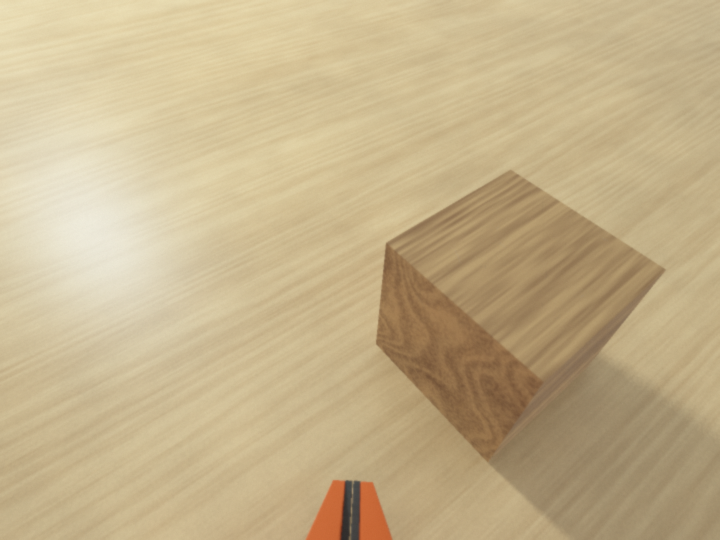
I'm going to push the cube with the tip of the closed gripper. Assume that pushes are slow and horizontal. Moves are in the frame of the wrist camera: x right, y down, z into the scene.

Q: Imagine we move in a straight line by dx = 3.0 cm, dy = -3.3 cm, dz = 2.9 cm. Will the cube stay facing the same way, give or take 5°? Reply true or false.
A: false

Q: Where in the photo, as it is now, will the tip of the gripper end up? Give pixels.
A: [448, 343]

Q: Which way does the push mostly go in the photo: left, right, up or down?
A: up
